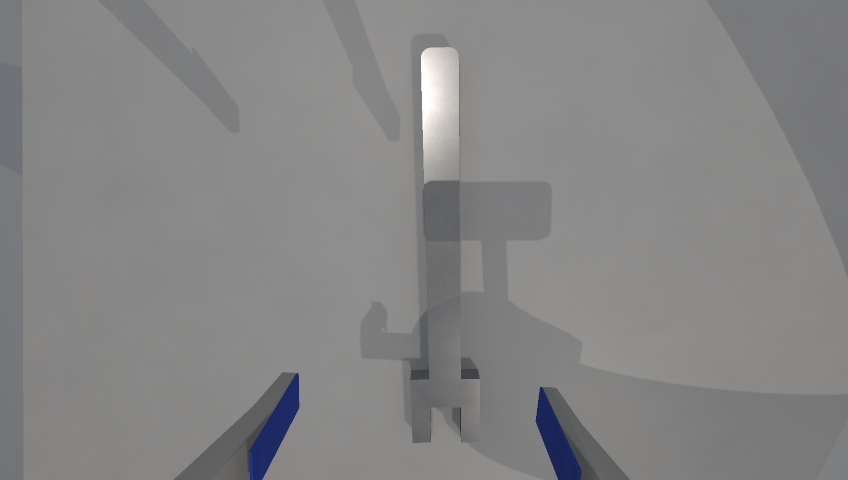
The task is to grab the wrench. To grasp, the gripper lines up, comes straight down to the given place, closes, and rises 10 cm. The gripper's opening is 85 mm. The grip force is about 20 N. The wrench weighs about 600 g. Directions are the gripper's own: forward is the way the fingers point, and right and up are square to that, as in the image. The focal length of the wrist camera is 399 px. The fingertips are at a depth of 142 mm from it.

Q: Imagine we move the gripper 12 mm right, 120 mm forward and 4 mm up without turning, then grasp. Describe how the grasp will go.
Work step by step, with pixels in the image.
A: Open fingertips: (377, 277) and (508, 284)
Their height above the table: 6 mm
Way in: clear.
The fingers overlap it by 6 mm from their tips.
Width at the pads: 21 mm
Once gripped, the pads press on it about 5° from head-on.
Weight: about 600 g
Center of mass: (443, 281), 0 mm horizontally from the middle of where it's gripped
The pads can hold that.
Answer: It's held firmly, and lifts cleanly.

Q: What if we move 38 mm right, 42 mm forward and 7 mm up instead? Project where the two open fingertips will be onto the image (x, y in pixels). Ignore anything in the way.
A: (412, 328) and (599, 338)

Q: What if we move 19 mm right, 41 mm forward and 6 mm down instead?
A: (369, 352) and (553, 362)

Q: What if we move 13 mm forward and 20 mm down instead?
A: (310, 416) and (523, 428)

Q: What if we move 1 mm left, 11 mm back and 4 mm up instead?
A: (285, 400) and (545, 415)
